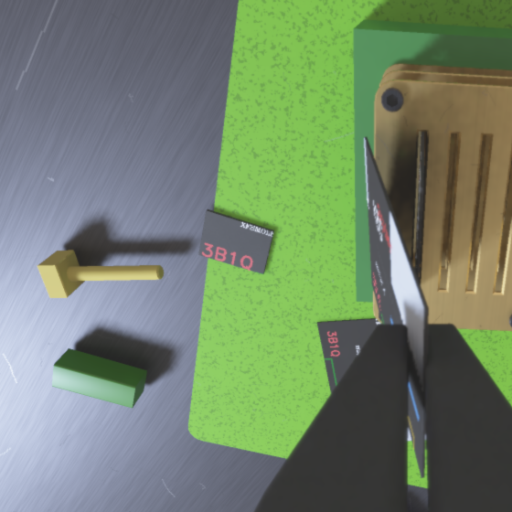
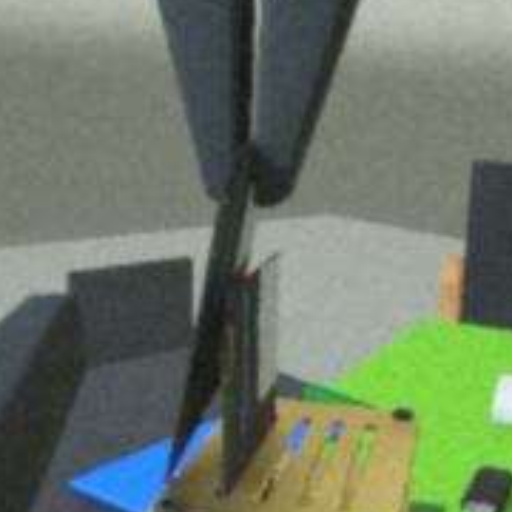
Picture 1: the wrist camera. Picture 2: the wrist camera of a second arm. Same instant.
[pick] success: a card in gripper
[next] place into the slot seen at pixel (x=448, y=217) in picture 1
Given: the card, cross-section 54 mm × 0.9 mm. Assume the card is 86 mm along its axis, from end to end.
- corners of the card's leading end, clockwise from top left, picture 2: (218, 387), (220, 387), (168, 482), (164, 481)
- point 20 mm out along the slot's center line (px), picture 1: (450, 241)
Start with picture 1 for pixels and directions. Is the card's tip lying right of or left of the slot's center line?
left
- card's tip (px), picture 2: (195, 430)
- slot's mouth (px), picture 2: (286, 454)
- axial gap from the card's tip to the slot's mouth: 4.1 mm
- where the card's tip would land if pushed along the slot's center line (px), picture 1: (370, 211)
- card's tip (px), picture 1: (369, 216)
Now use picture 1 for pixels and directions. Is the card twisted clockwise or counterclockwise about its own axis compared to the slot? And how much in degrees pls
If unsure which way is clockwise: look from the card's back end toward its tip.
counterclockwise, 3°
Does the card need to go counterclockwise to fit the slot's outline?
No
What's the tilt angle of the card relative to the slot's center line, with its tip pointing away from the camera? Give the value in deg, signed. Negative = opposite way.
-8
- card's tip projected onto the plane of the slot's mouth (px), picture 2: (195, 443)
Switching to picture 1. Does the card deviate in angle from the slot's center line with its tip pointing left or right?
left
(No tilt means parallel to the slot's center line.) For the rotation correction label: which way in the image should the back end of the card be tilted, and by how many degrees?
Left, 13°
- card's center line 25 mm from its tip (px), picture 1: (381, 257)
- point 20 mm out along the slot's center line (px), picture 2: (288, 386)
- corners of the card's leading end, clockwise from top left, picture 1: (364, 141), (367, 141), (373, 279), (371, 279)
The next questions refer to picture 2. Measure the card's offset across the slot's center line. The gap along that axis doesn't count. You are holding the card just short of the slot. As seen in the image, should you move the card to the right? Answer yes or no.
Yes
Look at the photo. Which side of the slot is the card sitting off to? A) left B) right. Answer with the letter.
A
